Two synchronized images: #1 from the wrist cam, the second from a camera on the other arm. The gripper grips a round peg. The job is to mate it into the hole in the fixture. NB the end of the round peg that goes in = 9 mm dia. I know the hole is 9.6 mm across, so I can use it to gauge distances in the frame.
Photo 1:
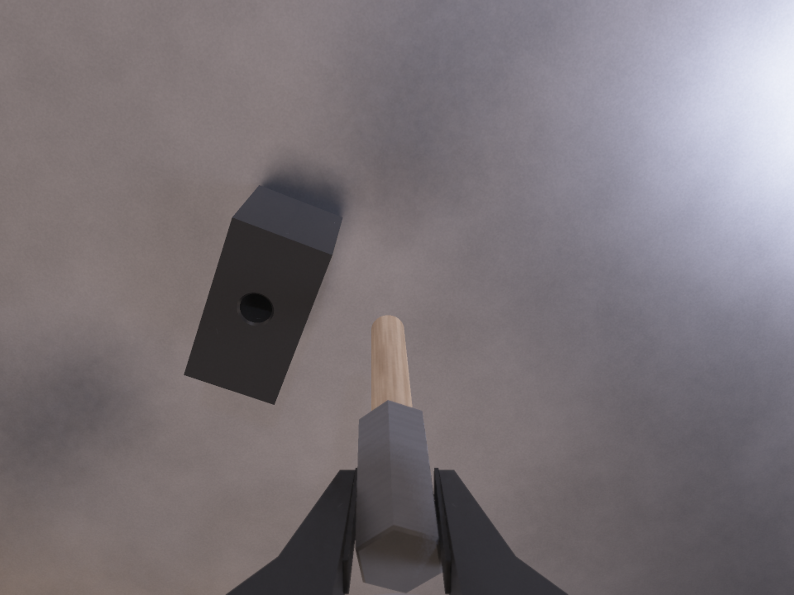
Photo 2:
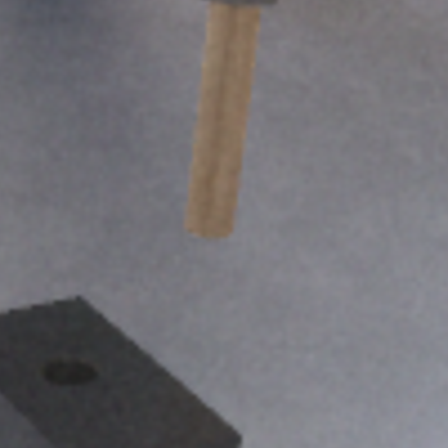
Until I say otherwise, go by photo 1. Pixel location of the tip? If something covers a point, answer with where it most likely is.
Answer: x=387, y=329

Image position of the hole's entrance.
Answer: x=255, y=309

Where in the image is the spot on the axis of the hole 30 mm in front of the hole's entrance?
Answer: x=230, y=360

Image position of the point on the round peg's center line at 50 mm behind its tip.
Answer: x=393, y=445

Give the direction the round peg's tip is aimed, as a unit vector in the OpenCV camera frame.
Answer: [-0.04, -0.42, 0.91]

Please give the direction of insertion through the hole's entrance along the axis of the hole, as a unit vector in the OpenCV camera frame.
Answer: [0.00, -0.41, 0.91]

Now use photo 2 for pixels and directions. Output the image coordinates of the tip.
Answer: x=208, y=230

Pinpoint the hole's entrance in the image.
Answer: x=69, y=370

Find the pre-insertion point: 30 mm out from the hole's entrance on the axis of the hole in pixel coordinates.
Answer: x=77, y=208

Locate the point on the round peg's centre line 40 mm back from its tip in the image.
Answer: x=233, y=21

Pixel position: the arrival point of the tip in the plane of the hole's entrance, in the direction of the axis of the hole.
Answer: x=202, y=297

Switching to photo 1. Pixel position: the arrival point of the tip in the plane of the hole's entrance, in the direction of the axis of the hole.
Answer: x=388, y=307

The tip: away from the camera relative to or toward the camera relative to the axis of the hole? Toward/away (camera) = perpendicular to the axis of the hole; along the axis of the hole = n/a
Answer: toward

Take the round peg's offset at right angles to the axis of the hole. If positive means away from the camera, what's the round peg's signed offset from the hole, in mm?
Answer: -11.4 mm

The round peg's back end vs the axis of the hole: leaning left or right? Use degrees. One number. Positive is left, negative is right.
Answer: -2

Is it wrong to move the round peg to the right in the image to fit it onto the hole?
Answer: Yes
